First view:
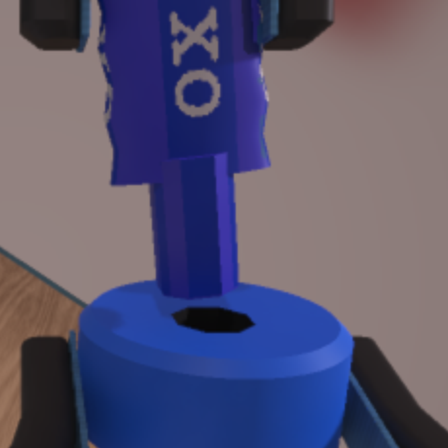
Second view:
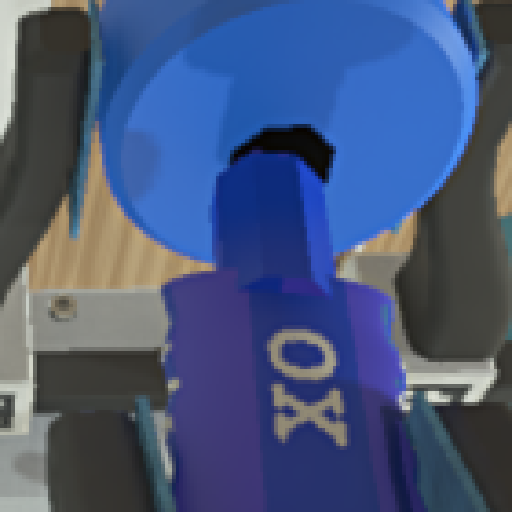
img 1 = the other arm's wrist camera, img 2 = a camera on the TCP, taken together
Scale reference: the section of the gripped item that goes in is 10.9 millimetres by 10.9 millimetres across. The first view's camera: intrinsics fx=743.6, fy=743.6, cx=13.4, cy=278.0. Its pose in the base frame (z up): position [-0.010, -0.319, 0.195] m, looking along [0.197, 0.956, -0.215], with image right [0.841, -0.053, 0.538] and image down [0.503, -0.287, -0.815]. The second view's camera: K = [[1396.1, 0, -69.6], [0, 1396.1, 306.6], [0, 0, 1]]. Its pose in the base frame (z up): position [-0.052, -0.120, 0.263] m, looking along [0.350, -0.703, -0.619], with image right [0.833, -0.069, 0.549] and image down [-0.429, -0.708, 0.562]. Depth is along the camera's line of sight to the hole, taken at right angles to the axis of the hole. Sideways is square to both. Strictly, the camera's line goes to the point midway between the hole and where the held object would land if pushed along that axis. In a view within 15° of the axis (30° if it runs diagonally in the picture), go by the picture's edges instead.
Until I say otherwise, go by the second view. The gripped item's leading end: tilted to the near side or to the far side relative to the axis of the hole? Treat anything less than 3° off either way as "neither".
Far side
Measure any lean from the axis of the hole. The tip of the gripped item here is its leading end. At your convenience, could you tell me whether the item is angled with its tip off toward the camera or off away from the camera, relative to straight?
Away
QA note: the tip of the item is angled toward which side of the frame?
Right
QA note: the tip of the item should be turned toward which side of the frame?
Left
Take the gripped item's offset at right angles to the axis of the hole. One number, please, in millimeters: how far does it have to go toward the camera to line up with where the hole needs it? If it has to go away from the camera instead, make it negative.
-1 mm
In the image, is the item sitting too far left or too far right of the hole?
Left
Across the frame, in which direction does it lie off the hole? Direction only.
left
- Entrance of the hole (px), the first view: (212, 319)
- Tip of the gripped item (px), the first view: (197, 287)
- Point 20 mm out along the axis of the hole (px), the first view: (223, 183)
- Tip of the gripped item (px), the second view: (265, 193)
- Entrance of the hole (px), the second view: (280, 167)
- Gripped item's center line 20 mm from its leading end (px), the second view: (278, 324)
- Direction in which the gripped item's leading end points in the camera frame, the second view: [0.11, -0.68, 0.72]
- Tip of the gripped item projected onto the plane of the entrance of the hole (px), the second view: (257, 164)
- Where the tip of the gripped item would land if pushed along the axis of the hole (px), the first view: (194, 318)
